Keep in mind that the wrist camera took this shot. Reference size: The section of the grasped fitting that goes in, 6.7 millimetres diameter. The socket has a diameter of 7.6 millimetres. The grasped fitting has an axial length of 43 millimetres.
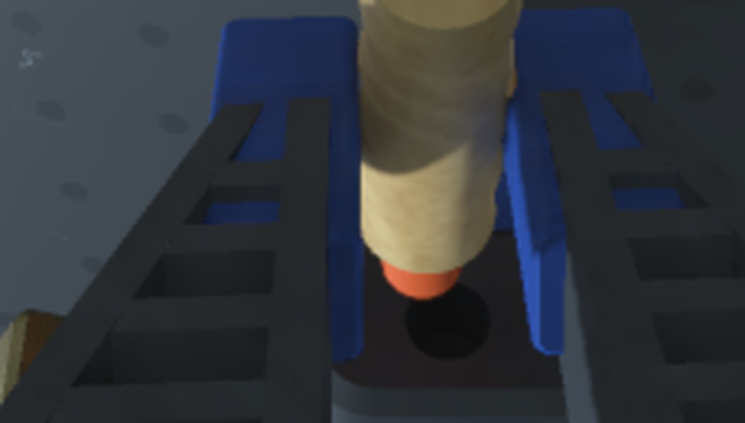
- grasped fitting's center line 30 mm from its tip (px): (435, 69)
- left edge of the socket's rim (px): (405, 318)
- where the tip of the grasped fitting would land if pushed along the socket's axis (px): (419, 325)
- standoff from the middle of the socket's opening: 10.8 mm
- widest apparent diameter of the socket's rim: 85 px
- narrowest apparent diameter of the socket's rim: 78 px
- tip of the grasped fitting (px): (422, 262)

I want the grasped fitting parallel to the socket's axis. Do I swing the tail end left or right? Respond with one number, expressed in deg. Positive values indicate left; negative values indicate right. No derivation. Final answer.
1
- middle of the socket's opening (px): (448, 320)
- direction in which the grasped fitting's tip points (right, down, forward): [-0.04, 0.68, 0.73]

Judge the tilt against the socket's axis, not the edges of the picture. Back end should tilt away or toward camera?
away

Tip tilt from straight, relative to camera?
3° away from the camera.
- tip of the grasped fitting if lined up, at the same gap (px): (451, 257)
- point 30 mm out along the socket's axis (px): (459, 128)
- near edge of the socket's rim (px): (446, 360)

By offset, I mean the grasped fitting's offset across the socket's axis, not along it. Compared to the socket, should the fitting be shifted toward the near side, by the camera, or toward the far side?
Toward the far side, 0.6 mm.

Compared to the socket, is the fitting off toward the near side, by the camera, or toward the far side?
Toward the near side, 0.6 mm.
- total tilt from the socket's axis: 3°
